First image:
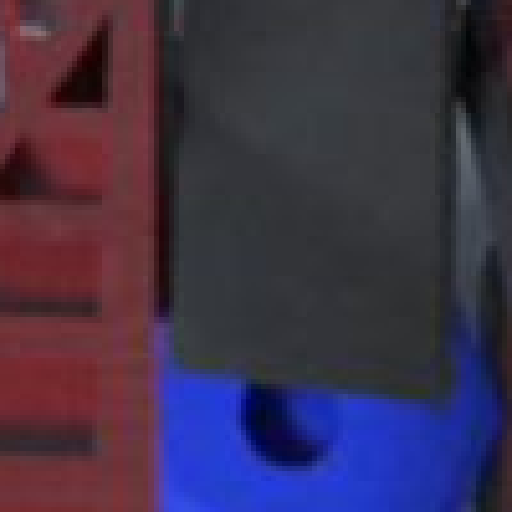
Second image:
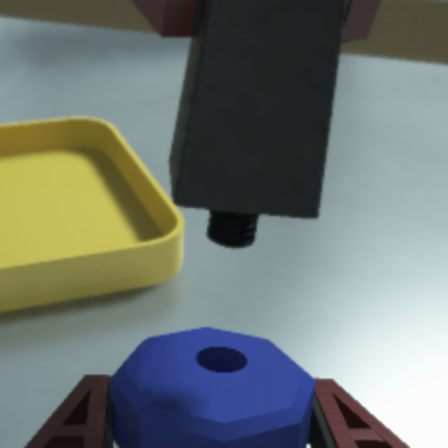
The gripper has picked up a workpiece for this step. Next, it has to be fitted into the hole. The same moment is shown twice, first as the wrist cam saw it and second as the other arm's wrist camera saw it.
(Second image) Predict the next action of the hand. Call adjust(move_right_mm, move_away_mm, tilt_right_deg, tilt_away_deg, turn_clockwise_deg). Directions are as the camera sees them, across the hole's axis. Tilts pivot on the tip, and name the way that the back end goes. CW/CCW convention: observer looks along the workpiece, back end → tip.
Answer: adjust(-0.3, 1.4, -5, 4, 0)
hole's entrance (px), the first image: (289, 414)
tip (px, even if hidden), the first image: (311, 301)
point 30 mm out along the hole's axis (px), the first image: (313, 307)
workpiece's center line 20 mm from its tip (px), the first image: (315, 197)
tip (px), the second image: (230, 238)
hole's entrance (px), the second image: (221, 359)
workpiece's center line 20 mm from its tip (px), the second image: (245, 142)
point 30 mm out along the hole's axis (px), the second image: (229, 224)
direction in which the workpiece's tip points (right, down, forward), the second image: [-0.11, 0.92, 0.37]
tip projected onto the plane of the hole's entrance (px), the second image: (222, 362)
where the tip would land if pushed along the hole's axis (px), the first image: (289, 399)
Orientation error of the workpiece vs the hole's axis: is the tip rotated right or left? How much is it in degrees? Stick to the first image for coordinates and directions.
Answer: 5° right
